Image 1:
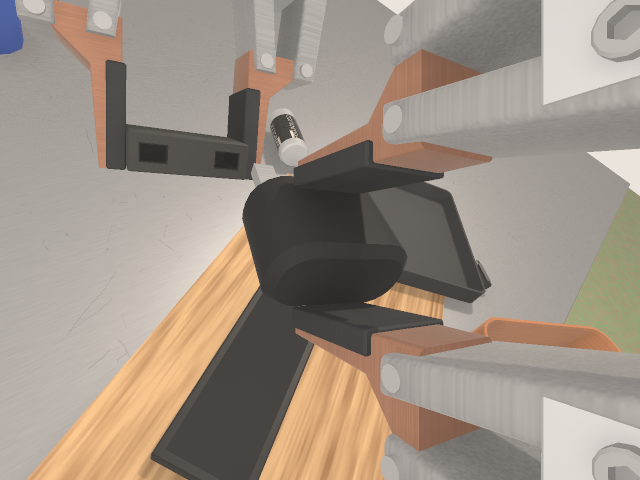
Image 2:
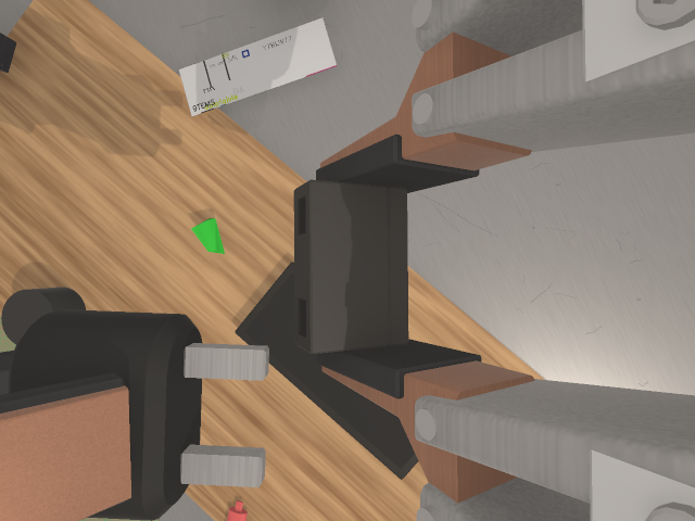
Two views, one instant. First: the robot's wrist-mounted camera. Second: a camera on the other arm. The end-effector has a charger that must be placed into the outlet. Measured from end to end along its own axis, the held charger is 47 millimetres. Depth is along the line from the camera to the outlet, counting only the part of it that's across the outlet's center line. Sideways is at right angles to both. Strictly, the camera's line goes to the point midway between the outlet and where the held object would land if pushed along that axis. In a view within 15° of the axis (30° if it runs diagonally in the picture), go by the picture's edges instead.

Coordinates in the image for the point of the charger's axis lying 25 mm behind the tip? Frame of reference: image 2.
(147, 410)

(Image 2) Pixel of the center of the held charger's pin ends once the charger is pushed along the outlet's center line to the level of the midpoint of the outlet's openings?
(301, 409)

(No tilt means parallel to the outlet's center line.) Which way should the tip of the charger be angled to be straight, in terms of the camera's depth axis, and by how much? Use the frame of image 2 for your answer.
Away from the camera, 25°

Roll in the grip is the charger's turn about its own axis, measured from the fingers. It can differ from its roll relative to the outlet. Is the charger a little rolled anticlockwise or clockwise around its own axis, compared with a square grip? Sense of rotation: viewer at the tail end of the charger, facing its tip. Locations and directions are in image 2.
Clockwise

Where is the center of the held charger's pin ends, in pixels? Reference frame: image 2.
(265, 415)

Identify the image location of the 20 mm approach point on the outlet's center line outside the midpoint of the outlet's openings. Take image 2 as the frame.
(204, 267)

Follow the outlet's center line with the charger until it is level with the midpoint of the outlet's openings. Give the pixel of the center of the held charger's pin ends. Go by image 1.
(283, 168)

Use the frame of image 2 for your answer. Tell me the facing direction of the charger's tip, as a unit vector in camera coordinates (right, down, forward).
[1.00, 0.04, -0.02]

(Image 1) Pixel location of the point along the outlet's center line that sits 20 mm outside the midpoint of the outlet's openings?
(205, 168)

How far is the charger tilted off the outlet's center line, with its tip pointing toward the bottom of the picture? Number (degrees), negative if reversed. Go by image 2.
7

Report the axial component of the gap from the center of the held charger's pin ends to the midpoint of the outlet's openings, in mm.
7.8 mm

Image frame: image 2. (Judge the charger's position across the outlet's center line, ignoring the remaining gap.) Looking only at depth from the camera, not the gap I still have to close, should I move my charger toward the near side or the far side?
Toward the near side.

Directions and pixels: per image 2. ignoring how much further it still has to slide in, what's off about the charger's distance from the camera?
it's too far

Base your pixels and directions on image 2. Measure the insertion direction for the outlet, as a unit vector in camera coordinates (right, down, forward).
[0.91, 0.00, 0.41]

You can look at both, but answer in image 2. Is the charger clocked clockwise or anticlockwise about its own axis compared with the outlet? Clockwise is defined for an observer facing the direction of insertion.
Clockwise

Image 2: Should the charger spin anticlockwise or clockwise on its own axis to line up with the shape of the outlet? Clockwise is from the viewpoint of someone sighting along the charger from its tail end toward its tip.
Anticlockwise

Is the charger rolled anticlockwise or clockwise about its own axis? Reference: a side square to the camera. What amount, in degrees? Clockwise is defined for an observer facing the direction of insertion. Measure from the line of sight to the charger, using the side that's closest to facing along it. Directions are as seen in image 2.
Clockwise, 22 deg

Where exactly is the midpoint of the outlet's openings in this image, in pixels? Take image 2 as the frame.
(301, 266)

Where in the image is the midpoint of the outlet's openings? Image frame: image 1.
(192, 157)

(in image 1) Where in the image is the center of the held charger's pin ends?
(292, 172)
